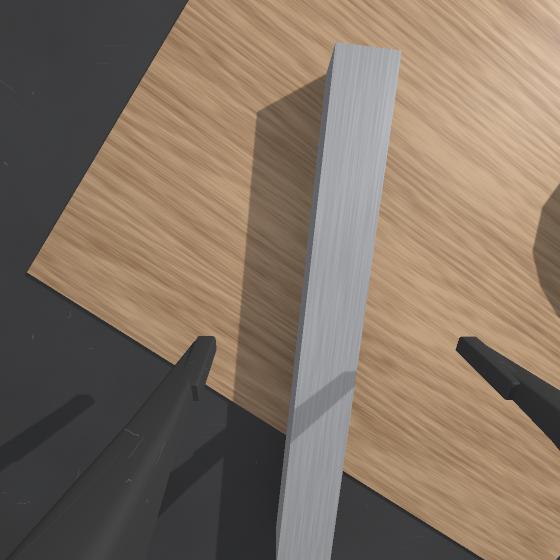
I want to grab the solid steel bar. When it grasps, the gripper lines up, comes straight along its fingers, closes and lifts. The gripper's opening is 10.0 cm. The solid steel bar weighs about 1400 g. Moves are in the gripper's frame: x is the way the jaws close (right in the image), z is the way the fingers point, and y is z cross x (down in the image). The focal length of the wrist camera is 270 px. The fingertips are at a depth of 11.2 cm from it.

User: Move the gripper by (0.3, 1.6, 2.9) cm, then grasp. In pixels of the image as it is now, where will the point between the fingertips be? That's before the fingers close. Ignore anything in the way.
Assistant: (327, 335)

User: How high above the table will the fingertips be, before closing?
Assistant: 1.3 cm

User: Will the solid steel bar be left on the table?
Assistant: No
